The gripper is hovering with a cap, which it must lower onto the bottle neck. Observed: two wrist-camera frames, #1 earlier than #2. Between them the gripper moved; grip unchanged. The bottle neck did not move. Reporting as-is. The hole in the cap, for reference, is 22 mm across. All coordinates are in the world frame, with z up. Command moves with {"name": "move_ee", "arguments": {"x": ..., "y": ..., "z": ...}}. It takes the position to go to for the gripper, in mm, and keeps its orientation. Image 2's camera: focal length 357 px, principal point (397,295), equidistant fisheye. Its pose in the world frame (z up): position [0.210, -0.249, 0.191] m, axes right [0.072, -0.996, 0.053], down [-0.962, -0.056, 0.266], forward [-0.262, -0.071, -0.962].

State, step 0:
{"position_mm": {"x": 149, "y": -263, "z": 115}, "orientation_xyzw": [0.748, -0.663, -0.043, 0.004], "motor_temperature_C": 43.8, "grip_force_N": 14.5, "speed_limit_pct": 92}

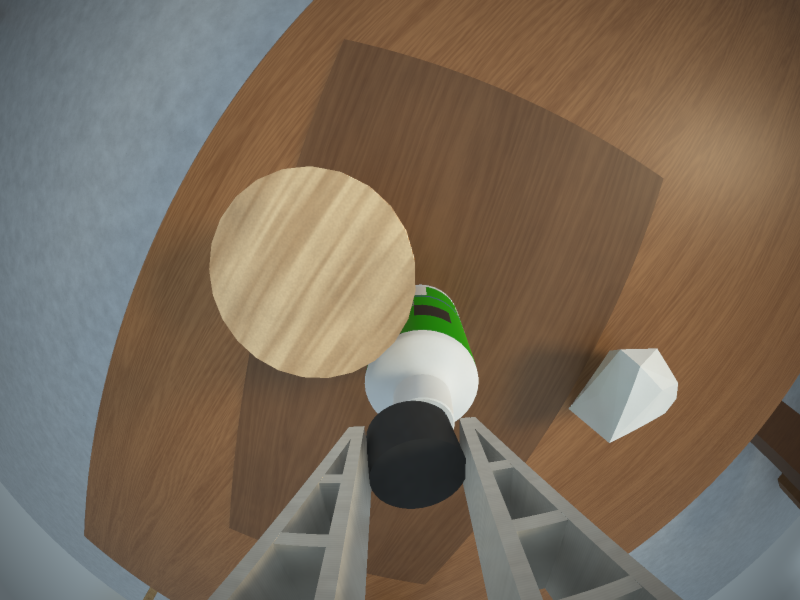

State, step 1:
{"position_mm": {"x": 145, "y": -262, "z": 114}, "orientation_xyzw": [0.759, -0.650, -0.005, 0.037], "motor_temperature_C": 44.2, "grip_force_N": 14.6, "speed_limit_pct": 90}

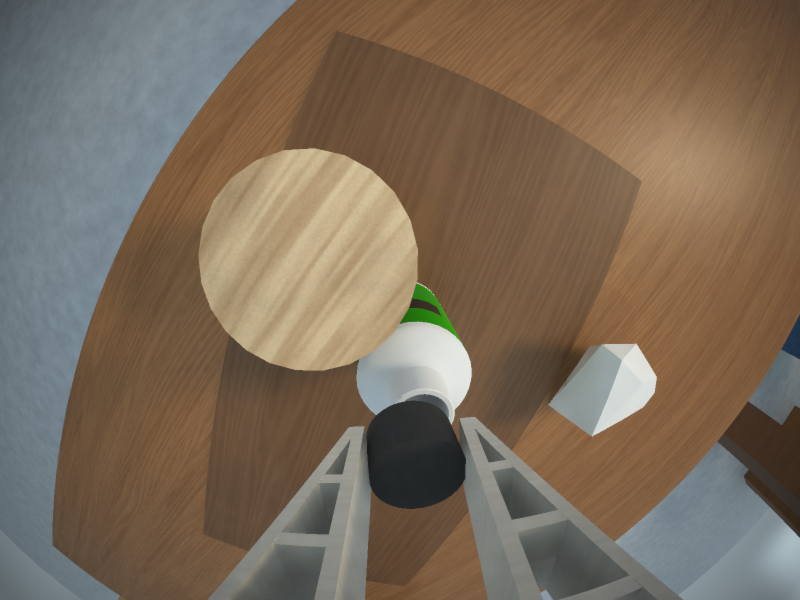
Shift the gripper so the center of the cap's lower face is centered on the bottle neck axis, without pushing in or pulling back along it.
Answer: {"name": "move_ee", "arguments": {"x": 145, "y": -267, "z": 114}}
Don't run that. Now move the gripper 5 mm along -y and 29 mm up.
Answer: {"name": "move_ee", "arguments": {"x": 145, "y": -267, "z": 143}}
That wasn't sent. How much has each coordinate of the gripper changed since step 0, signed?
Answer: {"x": -4, "y": 1, "z": -1}
